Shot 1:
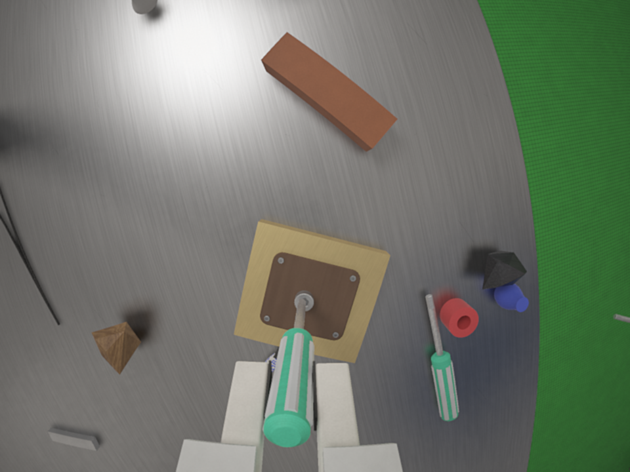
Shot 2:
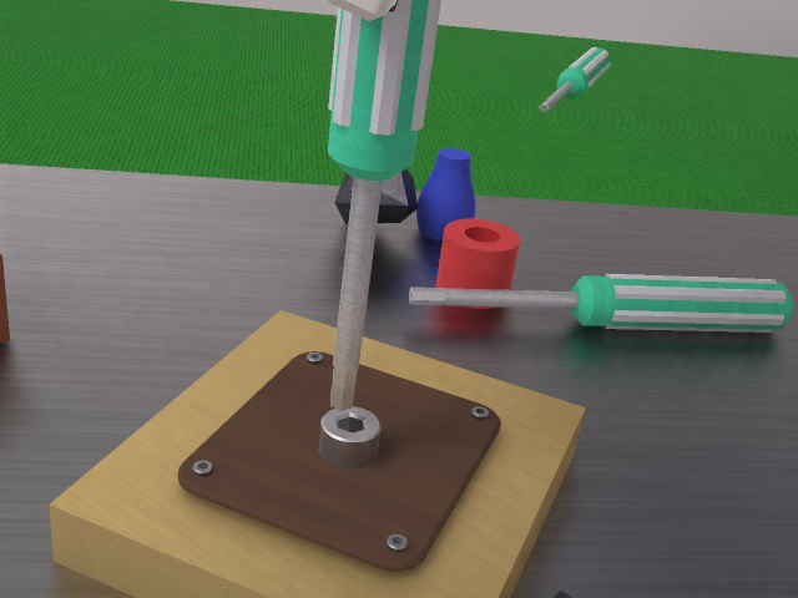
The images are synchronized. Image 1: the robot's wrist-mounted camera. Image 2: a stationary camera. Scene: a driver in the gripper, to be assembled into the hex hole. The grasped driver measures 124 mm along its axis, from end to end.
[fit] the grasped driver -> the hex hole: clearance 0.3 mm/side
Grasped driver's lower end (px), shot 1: x=301, y=302
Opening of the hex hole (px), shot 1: x=304, y=302
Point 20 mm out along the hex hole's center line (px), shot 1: x=303, y=314
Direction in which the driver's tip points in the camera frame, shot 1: [0.01, -0.18, 0.98]
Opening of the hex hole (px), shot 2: x=351, y=422
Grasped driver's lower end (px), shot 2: x=341, y=404
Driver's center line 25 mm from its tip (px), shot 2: x=353, y=300
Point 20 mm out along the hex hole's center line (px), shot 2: x=360, y=341
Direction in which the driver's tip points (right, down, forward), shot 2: [-0.12, 0.86, 0.49]
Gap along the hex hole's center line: 4.9 mm
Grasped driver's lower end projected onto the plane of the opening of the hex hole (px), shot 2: x=339, y=423
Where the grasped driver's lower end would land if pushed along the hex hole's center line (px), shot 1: x=302, y=299
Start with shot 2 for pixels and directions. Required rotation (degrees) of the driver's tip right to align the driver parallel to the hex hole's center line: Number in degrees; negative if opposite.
1
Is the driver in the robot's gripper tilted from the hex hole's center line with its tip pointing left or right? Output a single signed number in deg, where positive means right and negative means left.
-1
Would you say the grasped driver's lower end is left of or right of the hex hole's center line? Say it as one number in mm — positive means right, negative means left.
-2.5
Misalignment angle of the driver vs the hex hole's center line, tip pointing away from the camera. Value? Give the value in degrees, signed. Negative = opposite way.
1
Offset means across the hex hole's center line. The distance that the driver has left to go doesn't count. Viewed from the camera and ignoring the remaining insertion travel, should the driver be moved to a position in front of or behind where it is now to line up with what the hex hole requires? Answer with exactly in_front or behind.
behind
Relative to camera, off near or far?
Near
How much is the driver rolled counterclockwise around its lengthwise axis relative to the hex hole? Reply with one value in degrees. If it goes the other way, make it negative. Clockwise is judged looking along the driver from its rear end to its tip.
-4
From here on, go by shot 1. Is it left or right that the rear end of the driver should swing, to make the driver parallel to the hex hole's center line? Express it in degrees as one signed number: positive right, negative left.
1
